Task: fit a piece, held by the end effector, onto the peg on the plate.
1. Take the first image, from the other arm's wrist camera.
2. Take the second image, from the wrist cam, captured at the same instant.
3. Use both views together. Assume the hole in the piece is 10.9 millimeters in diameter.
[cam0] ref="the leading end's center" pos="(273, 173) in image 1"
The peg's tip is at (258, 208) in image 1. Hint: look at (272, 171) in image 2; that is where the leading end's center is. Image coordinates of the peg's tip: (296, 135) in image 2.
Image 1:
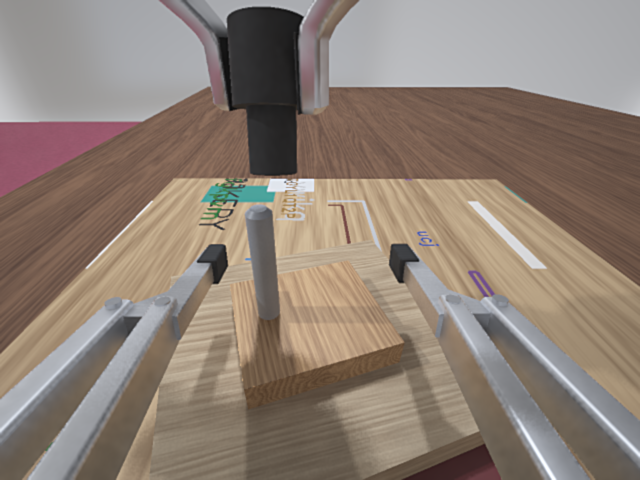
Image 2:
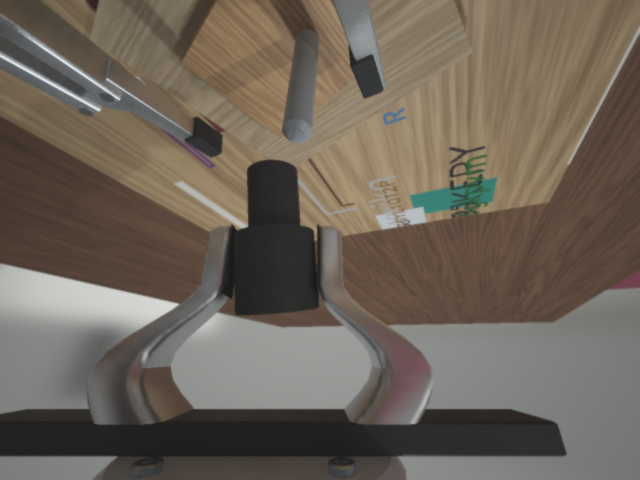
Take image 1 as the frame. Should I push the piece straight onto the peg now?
Not yet. Tilt the piece's rear end 3° left and 15° closer to the camera, pivoting on its leading end. Move the piece 6.5 mm left and 2.4 mm farther from the camera. Then guide it straight on.
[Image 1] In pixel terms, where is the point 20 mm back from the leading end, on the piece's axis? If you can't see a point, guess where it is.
(271, 109)
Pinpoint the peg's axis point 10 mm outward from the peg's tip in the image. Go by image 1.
(255, 182)
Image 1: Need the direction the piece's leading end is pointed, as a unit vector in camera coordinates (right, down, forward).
[-0.01, 0.95, 0.30]
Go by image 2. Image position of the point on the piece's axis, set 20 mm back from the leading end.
(274, 231)
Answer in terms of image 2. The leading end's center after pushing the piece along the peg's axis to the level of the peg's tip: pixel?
(277, 139)
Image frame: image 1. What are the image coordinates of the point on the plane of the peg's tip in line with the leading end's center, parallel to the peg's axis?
(276, 210)
